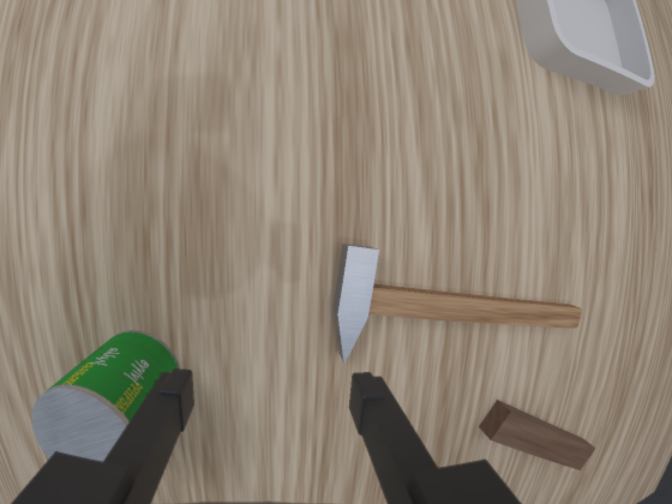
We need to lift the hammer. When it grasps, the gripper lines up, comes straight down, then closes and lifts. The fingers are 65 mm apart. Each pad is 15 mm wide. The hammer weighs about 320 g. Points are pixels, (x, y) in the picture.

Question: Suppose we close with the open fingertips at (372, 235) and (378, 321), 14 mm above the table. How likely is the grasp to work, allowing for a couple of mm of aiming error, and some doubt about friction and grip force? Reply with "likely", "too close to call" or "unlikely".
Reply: too close to call
